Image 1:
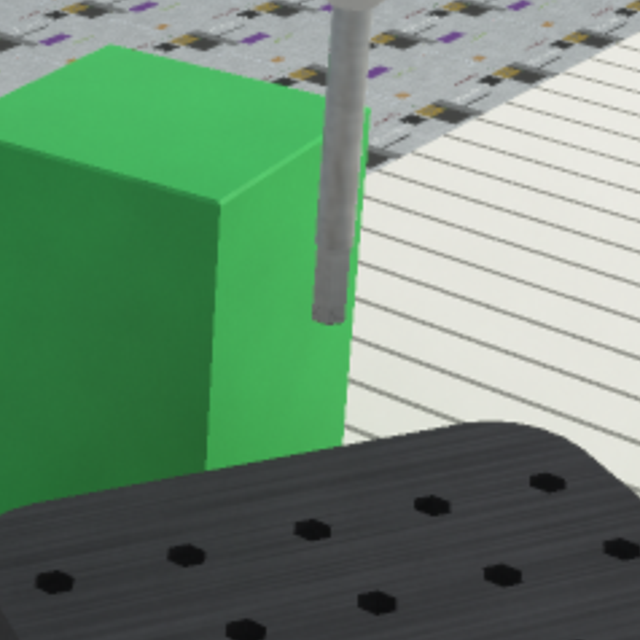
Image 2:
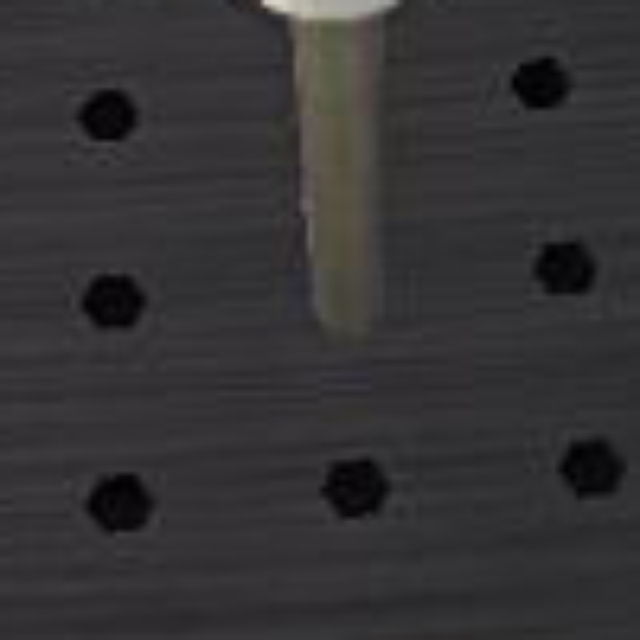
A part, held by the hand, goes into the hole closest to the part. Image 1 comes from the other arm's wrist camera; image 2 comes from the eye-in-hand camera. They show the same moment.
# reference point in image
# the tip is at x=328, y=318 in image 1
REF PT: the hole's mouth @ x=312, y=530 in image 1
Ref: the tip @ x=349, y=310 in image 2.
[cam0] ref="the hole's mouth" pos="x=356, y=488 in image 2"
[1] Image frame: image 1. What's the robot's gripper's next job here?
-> It's lined up and straight, so slide it straight in.
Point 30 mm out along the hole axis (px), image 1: x=329, y=314
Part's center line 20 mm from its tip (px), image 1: x=340, y=164
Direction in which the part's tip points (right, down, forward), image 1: [-0.03, 0.92, 0.38]
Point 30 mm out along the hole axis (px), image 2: x=348, y=304
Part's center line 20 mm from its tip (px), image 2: x=341, y=152
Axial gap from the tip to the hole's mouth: 29 mm
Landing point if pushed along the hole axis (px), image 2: x=356, y=490
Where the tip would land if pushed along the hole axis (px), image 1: x=311, y=529
